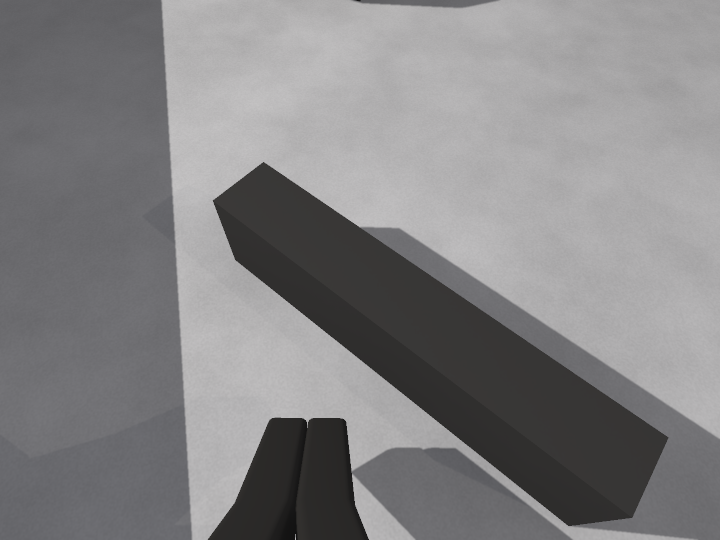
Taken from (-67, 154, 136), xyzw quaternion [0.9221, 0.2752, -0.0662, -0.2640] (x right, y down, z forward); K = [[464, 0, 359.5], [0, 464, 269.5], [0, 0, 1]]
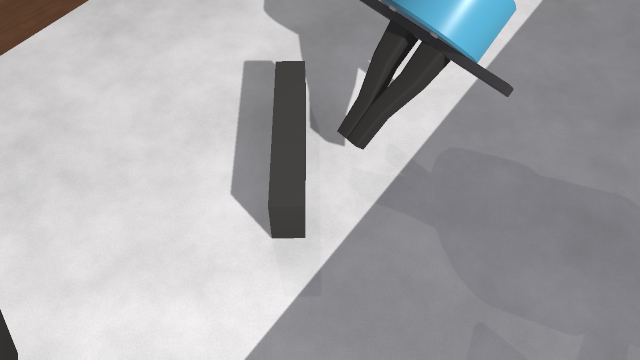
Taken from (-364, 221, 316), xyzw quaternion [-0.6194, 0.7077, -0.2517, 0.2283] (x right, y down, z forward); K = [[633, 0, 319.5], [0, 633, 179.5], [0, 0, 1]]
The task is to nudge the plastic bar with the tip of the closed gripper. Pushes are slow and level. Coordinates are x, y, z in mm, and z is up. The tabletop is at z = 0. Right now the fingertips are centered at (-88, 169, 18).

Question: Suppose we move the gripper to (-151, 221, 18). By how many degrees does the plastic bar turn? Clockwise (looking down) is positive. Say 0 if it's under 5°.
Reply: 14
